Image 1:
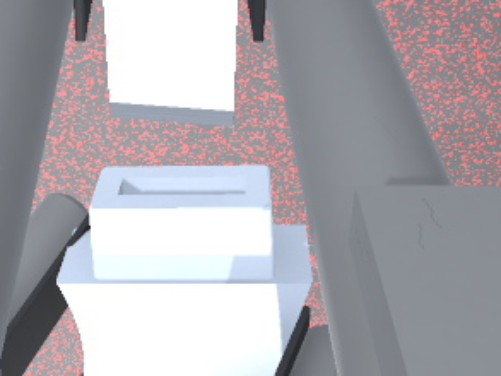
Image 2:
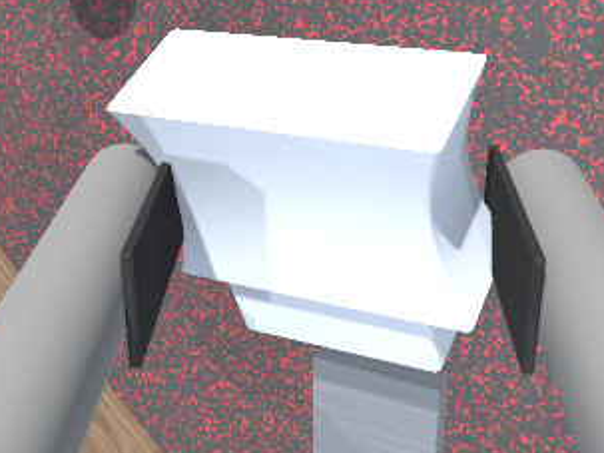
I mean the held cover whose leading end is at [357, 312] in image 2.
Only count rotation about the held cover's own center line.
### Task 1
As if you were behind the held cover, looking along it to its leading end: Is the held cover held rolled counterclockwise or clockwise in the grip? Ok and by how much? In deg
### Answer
clockwise, 23.1°
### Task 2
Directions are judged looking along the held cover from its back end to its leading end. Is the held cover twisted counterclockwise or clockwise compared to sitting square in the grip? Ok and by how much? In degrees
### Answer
clockwise, 23.1°
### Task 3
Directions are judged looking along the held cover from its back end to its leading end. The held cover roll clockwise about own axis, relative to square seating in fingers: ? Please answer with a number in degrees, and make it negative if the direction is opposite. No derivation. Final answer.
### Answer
+23.1
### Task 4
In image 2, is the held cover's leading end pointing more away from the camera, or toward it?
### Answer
away
